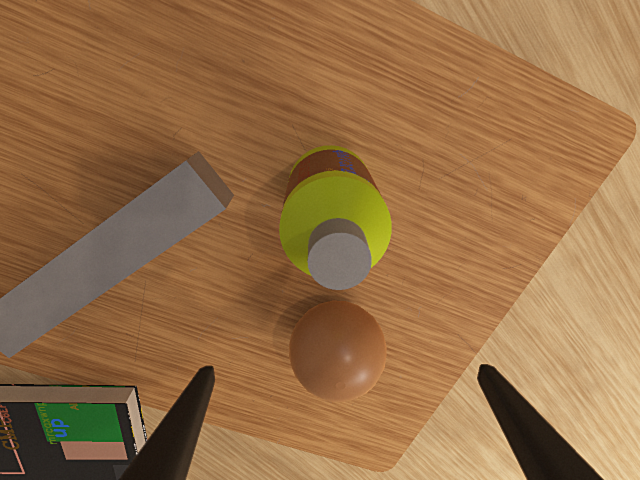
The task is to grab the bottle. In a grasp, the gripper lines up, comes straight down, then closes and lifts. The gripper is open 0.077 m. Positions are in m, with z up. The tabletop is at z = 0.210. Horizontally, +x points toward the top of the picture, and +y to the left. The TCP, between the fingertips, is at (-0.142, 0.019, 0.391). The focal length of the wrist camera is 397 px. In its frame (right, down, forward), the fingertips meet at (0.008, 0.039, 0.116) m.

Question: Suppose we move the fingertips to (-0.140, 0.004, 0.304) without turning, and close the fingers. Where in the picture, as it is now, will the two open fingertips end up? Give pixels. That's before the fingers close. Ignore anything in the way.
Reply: (283, 243) and (440, 243)

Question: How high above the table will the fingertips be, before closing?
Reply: 0.094 m

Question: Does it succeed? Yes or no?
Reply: Yes
